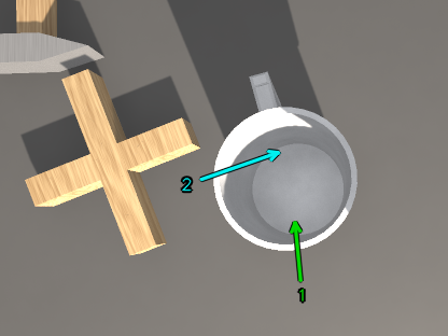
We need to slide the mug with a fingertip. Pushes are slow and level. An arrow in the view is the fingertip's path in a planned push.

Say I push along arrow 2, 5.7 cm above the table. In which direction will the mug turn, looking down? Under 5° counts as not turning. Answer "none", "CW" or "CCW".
CW
